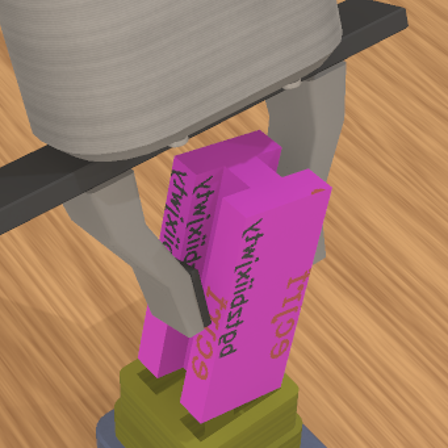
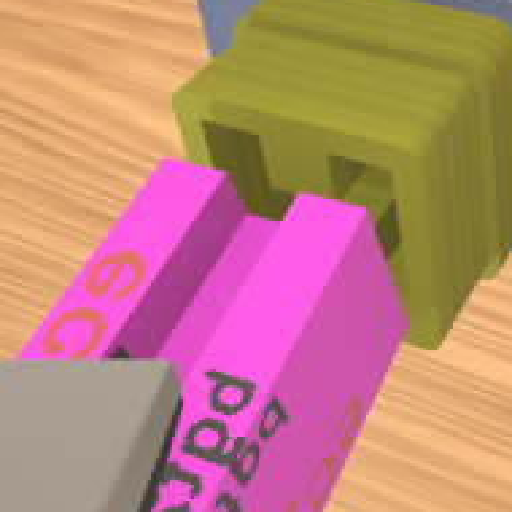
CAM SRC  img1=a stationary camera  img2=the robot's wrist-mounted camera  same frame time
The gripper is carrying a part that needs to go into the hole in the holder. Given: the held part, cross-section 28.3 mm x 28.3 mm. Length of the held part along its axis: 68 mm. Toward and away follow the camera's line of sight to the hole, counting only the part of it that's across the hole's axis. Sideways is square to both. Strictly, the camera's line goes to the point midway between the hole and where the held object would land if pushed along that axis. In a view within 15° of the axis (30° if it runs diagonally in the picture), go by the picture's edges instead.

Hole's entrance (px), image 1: (208, 381)
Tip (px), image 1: (209, 372)
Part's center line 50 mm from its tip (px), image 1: (240, 228)
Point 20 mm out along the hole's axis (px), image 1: (209, 334)
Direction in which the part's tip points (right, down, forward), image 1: [-0.16, 0.83, 0.53]
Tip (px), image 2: (292, 245)
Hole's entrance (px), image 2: (309, 225)
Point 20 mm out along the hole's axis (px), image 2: (215, 339)
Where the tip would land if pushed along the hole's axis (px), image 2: (308, 225)
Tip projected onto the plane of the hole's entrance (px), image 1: (208, 381)
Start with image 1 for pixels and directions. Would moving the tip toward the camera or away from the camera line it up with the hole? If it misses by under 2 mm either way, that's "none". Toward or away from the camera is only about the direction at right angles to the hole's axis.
none
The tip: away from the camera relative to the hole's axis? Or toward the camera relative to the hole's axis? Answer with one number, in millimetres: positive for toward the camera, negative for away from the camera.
0.0
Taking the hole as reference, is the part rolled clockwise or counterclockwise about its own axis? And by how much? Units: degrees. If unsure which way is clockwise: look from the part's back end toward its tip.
Clockwise, 1 degree
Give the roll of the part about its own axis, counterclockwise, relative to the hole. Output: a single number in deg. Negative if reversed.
-1
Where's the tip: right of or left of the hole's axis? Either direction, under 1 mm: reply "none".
none
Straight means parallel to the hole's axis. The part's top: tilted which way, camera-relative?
Away from the camera.
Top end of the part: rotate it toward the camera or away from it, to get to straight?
Toward
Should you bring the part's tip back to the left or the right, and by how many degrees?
The right, 8°
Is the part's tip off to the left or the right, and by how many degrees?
The left, 8°
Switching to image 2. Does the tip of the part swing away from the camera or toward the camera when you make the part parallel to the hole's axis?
Away
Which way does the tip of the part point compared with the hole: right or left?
Left
